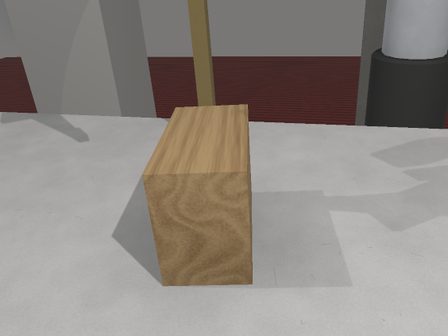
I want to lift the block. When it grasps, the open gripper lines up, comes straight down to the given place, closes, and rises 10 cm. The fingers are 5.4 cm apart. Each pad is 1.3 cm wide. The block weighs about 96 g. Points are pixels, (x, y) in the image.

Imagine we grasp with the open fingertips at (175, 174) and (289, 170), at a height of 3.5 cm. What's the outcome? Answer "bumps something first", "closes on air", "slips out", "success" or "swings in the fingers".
bumps something first
